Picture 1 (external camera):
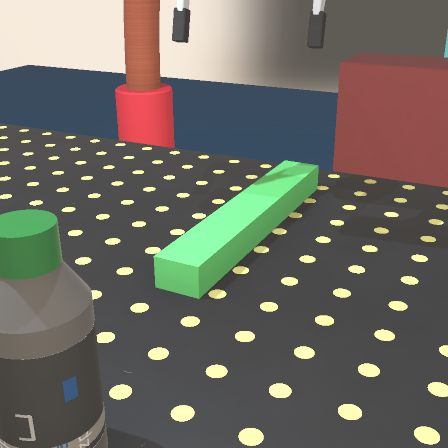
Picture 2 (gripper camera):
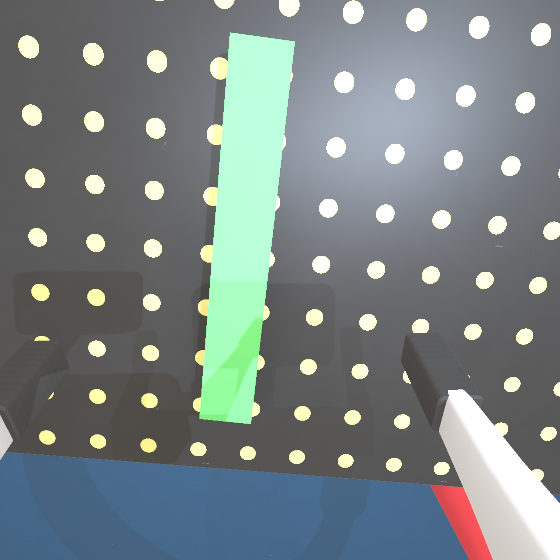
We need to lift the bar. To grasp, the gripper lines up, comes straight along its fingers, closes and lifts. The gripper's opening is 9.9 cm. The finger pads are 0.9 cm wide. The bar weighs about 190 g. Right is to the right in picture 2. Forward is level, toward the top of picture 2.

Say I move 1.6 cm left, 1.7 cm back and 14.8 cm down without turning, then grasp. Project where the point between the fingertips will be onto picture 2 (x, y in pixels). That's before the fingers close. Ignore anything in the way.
(235, 286)

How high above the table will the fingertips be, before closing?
0.4 cm

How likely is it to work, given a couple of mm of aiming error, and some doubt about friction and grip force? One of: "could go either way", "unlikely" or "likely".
likely

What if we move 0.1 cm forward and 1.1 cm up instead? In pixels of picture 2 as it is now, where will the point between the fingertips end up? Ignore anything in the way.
(230, 365)

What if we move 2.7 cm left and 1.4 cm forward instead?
(138, 307)

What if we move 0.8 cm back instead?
(235, 376)

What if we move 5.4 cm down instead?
(248, 300)

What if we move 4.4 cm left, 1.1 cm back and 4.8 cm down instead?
(145, 329)

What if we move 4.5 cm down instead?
(246, 305)

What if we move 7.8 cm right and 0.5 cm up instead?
(507, 357)
